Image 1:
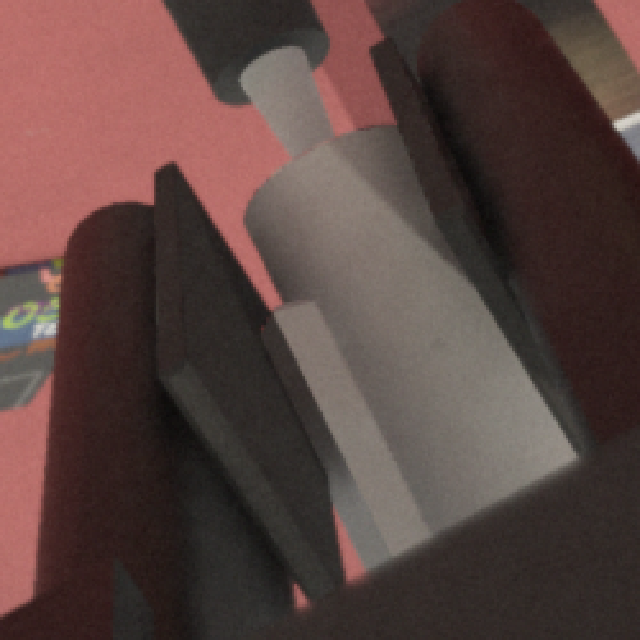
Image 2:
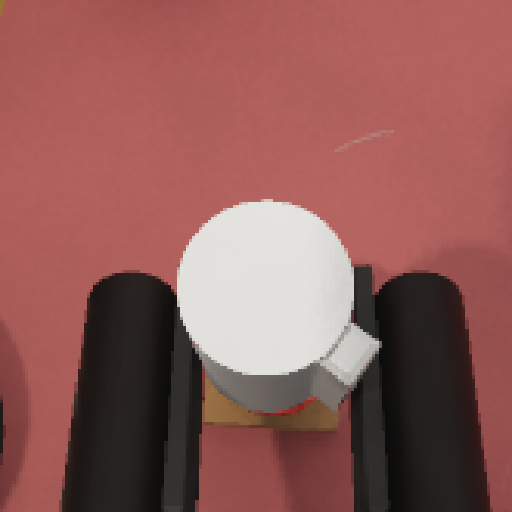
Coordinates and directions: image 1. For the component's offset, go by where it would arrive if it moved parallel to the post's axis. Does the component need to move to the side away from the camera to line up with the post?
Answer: Yes
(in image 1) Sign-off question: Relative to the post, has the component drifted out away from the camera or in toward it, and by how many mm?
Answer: In toward the camera, 4.5 mm
